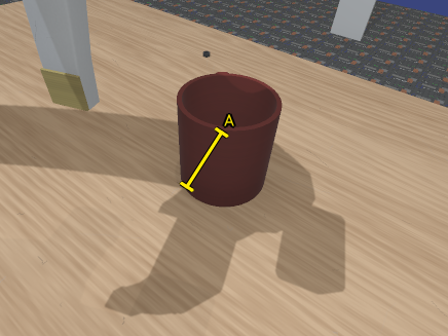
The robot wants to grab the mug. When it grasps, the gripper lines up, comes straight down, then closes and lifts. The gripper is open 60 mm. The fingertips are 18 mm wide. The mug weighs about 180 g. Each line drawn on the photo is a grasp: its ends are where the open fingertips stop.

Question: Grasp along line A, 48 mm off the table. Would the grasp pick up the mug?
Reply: Yes.
